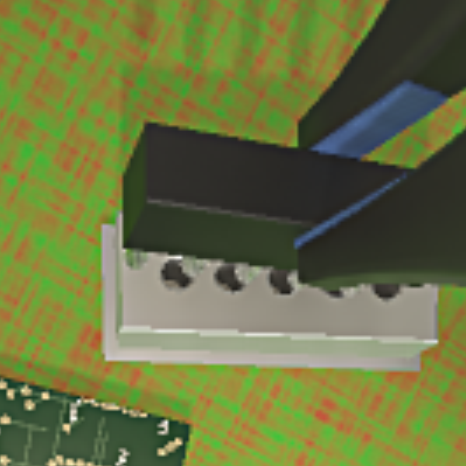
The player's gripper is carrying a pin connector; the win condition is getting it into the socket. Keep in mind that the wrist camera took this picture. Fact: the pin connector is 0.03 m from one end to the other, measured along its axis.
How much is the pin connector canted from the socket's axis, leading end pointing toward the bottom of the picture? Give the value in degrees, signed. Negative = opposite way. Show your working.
Leading end at (245, 272)
30 mm back along its center line: (318, 189)
If it were straight, that would be at (283, 212)
The difference has a component of 26.8 px toward the top of the picture
At about 8.83 px/mm, that's 26.8 / 8.83 = 3.0 mm
Its top leans asin(3.0 / 30) = 6° that way, so its leading end points toward the bottom of the picture
So: 6
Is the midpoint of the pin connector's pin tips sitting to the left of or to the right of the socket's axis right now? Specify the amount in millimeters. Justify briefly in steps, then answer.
Leading end at (245, 272), socket at (284, 278)
Gap along the axis ≈ 4.7 mm
Pushed straight in, it lands at (241, 280)
Its miss has a component of 43.1 px to the left
Scale that way ≈ 6.62 px/mm
Offset = 43.1 / 6.62 = 6.5 mm
So: Left, 6.5 mm
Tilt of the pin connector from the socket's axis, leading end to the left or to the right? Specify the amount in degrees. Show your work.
Leading end at (245, 272)
30 mm back along its center line: (318, 189)
If it were straight, that would be at (283, 212)
The difference has a component of 36.6 px to the right
At about 8.36 px/mm, that's 36.6 / 8.36 = 4.4 mm
Its top leans asin(4.4 / 30) = 8° that way, so its leading end points to the left
So: Left, 8°
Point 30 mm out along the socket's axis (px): (328, 222)
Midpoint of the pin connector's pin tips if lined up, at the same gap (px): (290, 271)
